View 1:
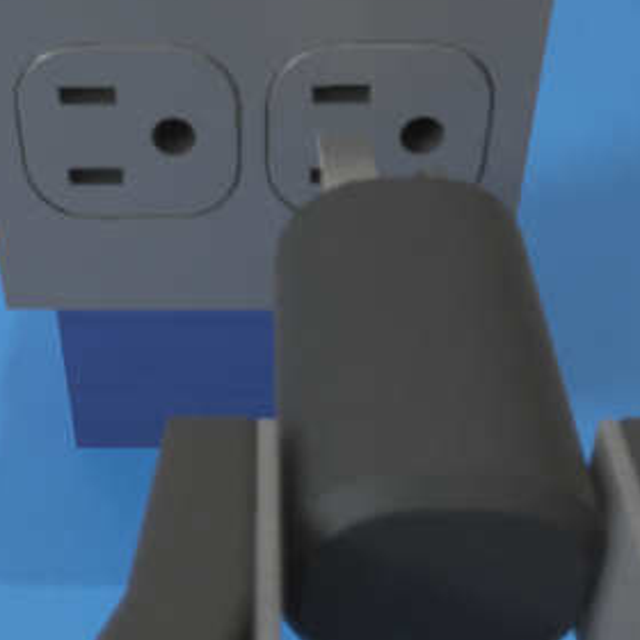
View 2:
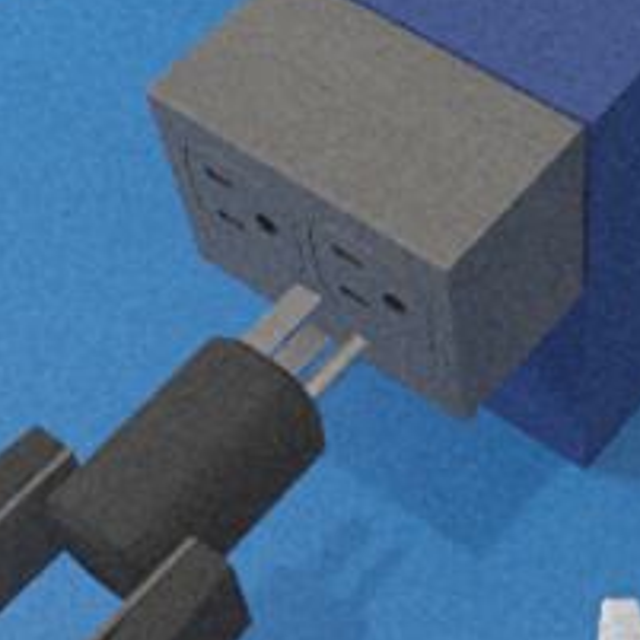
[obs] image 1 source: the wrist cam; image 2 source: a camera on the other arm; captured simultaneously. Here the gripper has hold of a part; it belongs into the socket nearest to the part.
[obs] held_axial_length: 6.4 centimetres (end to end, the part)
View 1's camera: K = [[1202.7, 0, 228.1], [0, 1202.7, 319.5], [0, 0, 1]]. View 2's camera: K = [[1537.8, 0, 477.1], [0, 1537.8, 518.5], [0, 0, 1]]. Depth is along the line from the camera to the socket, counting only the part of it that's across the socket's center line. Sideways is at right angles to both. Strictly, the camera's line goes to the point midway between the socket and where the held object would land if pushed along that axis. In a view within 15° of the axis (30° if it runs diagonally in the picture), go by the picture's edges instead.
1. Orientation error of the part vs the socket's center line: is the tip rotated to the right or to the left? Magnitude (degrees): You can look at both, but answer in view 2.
0°
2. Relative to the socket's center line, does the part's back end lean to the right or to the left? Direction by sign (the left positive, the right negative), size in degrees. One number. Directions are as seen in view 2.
0
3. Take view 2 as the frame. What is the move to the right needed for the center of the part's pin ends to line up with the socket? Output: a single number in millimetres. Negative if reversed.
0.1
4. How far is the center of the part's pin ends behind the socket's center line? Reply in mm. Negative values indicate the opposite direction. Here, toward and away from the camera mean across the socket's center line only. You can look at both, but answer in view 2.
0.1
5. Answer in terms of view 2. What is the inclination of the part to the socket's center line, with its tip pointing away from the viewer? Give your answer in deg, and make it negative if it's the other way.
0
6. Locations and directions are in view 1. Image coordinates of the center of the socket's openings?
[377, 136]
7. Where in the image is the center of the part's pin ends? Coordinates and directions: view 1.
[382, 179]
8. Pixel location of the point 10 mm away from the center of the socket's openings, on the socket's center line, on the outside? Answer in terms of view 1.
[383, 178]
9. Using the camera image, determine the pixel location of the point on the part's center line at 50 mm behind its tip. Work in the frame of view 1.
[423, 474]
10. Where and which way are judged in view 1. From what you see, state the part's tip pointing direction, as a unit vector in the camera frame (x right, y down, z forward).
[0.02, -0.65, 0.76]
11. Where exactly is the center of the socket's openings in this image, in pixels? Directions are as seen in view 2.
[371, 290]
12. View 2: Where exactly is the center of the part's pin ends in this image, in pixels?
[337, 325]
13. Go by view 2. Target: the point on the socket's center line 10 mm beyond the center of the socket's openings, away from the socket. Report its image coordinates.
[338, 324]
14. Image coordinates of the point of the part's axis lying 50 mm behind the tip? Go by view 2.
[156, 510]
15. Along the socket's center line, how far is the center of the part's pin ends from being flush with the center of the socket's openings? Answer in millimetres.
10.2 mm
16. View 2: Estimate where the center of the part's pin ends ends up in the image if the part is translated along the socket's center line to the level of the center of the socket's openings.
[371, 289]
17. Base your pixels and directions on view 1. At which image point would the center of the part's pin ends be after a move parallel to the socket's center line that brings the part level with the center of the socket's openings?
[376, 136]
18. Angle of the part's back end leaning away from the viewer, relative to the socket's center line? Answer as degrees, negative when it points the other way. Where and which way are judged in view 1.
-1
